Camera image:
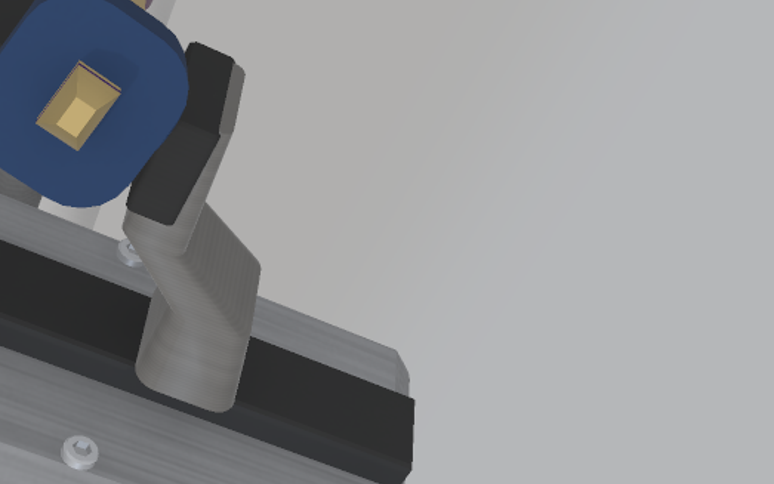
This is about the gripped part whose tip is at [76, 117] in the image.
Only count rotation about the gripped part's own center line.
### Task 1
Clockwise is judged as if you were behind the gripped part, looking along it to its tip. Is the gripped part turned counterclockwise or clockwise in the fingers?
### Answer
counterclockwise
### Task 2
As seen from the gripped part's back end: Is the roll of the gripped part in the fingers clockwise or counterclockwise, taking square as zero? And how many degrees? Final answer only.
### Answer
12° counterclockwise
